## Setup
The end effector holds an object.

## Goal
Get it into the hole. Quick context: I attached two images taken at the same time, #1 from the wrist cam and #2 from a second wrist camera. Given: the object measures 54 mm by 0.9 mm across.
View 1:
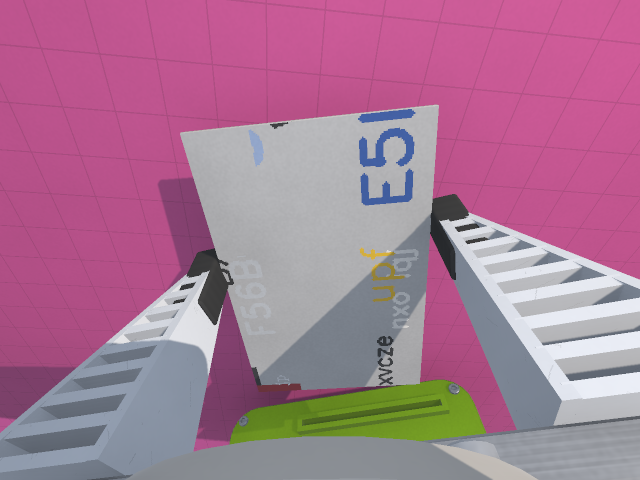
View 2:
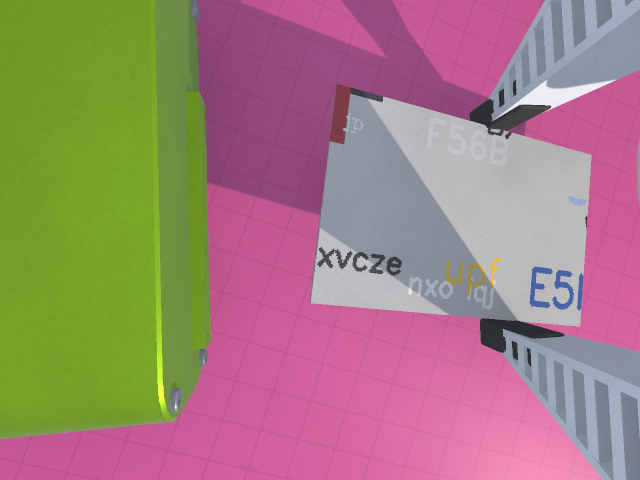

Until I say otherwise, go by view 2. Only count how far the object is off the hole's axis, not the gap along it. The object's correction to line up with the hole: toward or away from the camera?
Away

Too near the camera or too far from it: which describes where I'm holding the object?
Too near the camera.

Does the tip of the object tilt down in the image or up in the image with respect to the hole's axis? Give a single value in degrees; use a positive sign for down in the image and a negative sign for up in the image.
-10

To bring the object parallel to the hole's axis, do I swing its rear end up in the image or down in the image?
up

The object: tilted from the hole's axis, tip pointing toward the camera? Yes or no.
yes

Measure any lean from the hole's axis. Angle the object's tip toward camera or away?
away

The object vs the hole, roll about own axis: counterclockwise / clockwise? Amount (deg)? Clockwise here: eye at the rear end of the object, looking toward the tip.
1° clockwise

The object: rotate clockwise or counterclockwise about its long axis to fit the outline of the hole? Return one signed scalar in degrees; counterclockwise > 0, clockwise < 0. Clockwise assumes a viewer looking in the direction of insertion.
1
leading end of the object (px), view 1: [337, 387]
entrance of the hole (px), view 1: [369, 412]
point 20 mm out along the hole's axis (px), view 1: [359, 386]
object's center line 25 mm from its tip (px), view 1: [331, 333]
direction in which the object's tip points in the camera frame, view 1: [0.10, 0.87, 0.48]
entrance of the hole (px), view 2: [205, 220]
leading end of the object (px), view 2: [323, 191]
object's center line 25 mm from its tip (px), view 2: [413, 207]
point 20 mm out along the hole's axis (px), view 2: [288, 219]
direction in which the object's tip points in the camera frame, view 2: [-0.95, -0.14, -0.26]
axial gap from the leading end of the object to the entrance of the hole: 28.4 mm
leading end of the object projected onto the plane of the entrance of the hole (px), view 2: [201, 191]
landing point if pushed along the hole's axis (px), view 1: [354, 424]
